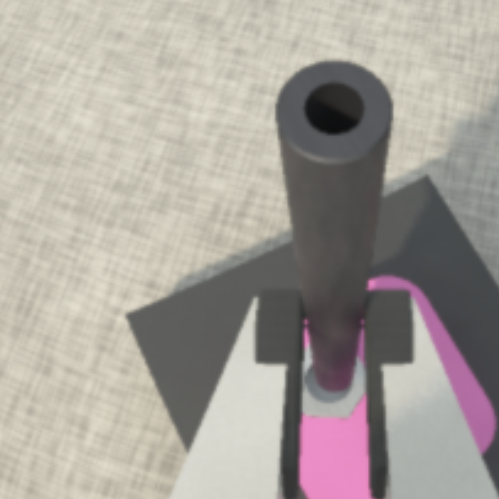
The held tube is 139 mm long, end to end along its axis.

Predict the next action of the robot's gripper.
Shift the held tube 1.0 mm to the left. Then guide it straight in.
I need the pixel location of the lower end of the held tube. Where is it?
(334,373)
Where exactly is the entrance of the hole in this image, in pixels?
(329,380)
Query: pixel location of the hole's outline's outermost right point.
(353,380)
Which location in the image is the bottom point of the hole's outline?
(329,403)
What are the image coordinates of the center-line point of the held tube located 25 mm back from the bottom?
(334,356)
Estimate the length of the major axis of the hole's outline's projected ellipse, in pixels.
48 px
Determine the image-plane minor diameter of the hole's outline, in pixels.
46 px
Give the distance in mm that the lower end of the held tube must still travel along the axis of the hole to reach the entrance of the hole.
Unclear from nearly end-on: probably 0 to 20 mm. A look from the side would help.
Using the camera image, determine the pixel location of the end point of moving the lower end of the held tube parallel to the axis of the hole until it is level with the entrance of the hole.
(333,379)
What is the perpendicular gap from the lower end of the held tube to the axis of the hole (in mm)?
1.0 mm
